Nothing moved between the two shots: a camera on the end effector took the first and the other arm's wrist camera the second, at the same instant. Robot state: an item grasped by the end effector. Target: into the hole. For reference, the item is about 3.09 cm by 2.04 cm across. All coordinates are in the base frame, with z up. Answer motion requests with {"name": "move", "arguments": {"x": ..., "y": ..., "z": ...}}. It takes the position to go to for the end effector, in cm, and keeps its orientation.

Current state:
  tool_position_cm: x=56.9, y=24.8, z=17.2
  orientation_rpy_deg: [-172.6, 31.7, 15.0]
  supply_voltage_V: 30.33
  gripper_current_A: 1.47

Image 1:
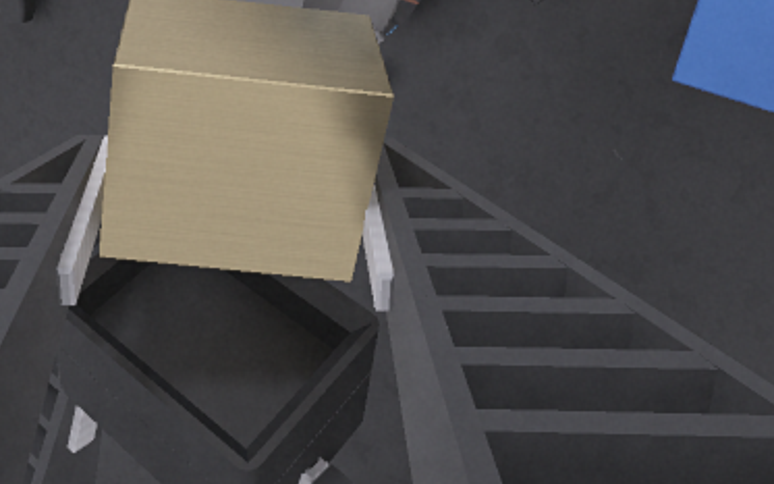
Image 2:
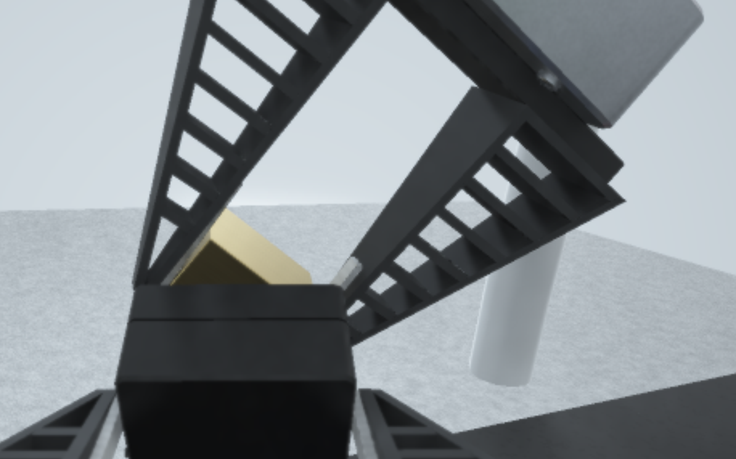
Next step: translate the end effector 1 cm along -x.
{"name": "move", "arguments": {"x": 55.9, "y": 24.8, "z": 17.2}}
